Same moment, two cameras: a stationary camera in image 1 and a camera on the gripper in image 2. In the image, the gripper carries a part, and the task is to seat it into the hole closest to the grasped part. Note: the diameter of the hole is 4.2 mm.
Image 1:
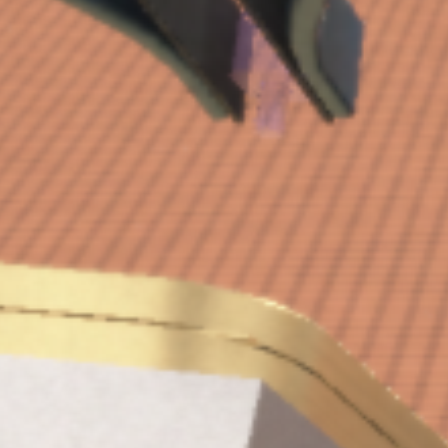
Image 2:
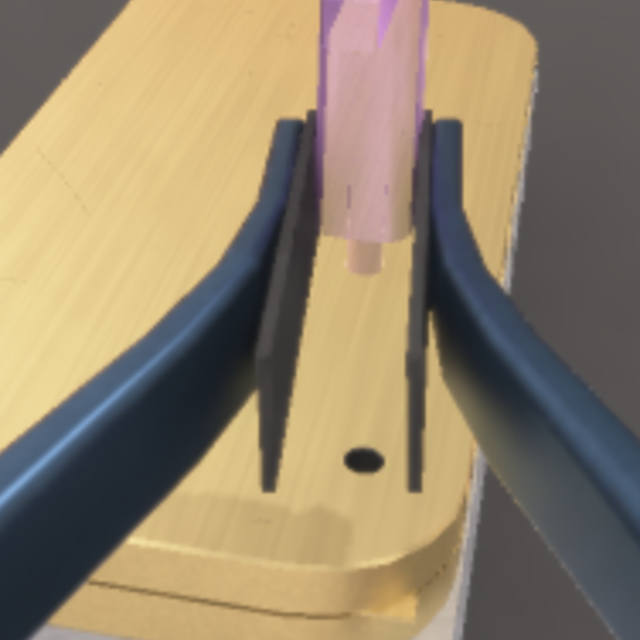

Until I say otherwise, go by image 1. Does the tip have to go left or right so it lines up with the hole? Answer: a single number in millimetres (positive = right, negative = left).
2.4

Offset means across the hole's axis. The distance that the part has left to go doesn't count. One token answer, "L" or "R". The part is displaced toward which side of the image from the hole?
L

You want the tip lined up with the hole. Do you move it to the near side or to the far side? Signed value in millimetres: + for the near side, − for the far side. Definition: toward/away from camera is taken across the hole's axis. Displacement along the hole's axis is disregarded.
-0.5

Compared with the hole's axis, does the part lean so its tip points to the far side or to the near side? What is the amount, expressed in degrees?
near side, 1 deg

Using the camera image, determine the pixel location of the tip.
(268, 133)

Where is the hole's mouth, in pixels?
(245, 325)

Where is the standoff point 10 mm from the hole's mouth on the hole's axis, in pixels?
(262, 248)

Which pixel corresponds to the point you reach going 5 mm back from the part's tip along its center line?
(274, 95)

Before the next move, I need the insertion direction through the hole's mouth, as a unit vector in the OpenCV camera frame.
[-0.22, 0.97, -0.14]

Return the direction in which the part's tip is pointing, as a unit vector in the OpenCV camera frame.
[-0.17, 0.97, -0.15]

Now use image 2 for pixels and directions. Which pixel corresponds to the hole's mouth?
(364, 460)

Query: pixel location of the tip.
(364, 266)

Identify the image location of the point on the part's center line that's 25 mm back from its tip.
(373, 43)

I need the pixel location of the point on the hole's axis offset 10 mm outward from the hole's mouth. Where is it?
(372, 381)

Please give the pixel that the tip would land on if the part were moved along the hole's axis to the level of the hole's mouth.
(344, 466)

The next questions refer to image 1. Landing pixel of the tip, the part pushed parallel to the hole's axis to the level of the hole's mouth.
(226, 320)
